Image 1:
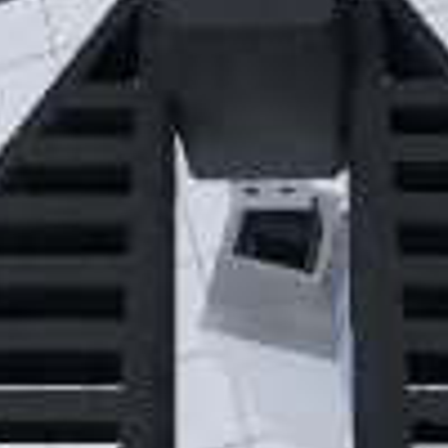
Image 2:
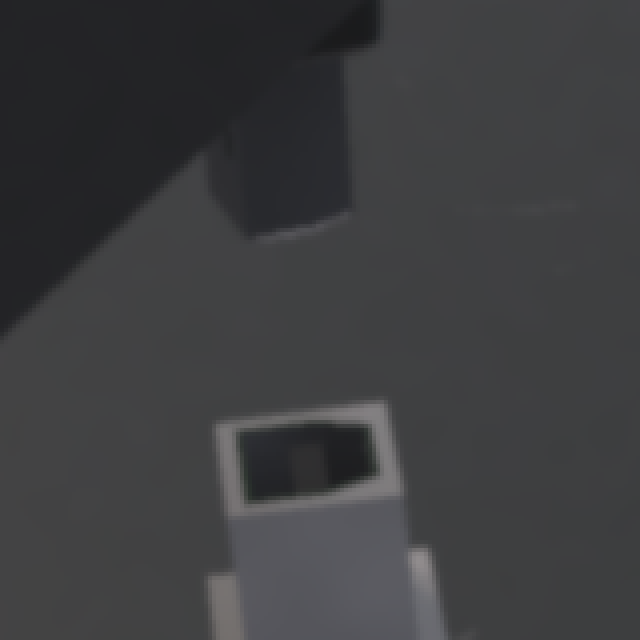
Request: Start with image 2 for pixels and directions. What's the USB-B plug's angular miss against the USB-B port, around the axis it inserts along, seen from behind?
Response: 14.3 degrees counterclockwise
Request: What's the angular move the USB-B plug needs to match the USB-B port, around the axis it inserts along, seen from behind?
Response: 14.3 degrees clockwise
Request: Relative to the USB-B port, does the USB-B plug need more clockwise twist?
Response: Yes.
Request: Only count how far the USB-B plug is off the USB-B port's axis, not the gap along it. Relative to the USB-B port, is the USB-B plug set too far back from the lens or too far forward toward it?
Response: Too far back from the lens, 1 mm.
